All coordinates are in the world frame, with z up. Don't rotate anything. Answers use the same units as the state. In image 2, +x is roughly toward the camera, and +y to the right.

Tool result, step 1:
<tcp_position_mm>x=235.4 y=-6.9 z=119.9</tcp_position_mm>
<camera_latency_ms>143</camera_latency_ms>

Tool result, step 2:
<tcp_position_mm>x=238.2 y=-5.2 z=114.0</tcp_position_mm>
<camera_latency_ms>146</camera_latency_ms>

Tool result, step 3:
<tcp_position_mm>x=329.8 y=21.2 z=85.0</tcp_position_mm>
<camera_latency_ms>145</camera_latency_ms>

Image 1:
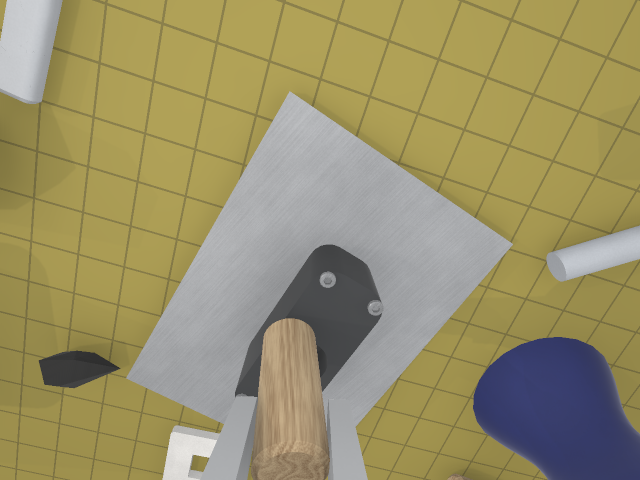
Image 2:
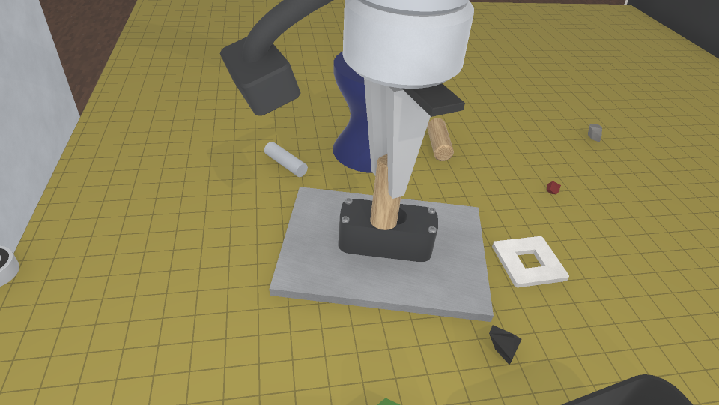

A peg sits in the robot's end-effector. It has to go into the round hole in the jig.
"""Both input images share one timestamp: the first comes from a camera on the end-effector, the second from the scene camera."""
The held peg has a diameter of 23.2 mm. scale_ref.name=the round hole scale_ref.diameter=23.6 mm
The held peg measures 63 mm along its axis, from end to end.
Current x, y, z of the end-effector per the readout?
x=329.8 y=21.2 z=85.0
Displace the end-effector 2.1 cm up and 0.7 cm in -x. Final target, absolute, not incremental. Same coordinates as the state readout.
x=322.8 y=21.2 z=106.0
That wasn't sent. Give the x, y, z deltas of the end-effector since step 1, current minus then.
x=94.4 y=28.1 z=-34.9
